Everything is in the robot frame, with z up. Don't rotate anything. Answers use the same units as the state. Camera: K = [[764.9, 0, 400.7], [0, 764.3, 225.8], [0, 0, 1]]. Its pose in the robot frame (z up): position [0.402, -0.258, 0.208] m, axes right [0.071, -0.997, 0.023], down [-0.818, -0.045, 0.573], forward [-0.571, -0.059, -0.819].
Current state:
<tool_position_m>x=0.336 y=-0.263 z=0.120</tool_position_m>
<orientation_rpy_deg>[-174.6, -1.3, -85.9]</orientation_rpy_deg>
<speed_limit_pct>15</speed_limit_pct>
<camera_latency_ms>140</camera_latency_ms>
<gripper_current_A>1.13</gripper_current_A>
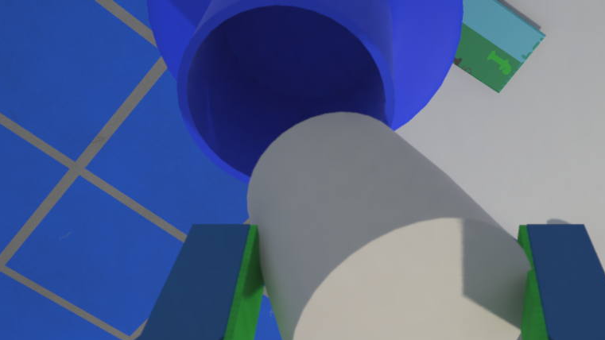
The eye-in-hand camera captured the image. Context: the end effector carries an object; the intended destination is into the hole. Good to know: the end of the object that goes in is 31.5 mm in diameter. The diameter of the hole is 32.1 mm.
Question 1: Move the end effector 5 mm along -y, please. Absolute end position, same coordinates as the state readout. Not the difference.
x=0.336 y=-0.268 z=0.120
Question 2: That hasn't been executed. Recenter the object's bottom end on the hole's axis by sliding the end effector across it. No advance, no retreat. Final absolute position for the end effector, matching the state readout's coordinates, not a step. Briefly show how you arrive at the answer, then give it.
Now at x=0.336 y=-0.263 z=0.120
Move by x=0.011 y=0.008 z=0.000
x: 0.336 + 0.011 = 0.347
y: -0.263 + 0.008 = -0.255
z: 0.120 + 0.000 = 0.120
Answer: x=0.347 y=-0.255 z=0.120
